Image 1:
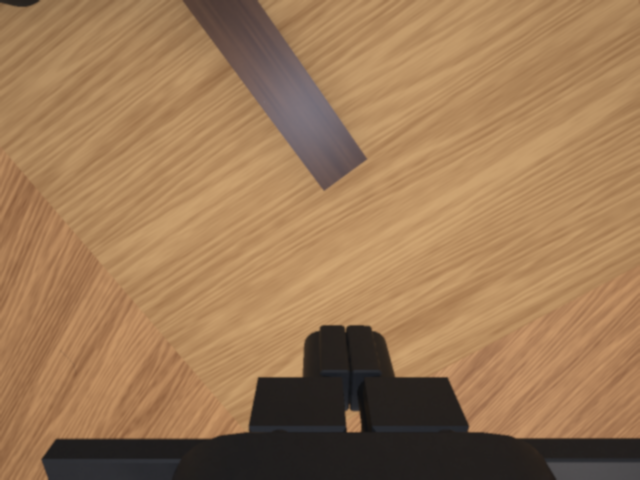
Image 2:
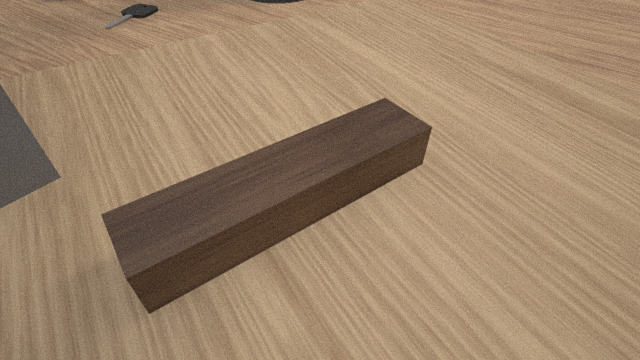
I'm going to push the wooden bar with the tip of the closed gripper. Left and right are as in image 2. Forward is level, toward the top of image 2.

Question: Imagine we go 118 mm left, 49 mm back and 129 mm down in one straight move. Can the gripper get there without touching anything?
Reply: Yes
